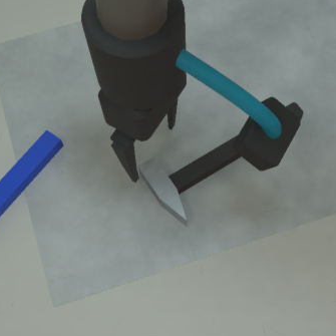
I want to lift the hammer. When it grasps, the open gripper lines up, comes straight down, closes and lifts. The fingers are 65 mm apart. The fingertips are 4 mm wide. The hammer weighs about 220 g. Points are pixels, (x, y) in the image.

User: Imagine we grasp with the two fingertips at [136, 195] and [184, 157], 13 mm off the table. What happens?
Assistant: It's held firmly, and lifts cleanly.
